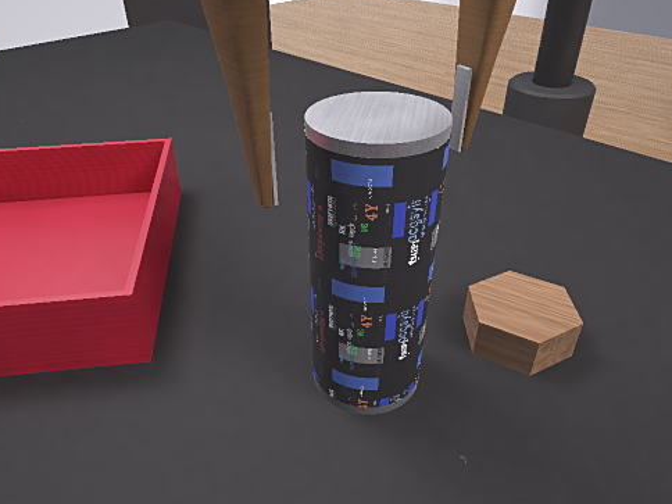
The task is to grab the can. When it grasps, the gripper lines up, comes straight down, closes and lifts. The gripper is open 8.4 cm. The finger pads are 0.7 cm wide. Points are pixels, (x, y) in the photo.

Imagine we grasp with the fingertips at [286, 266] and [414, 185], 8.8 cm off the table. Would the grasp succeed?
Yes
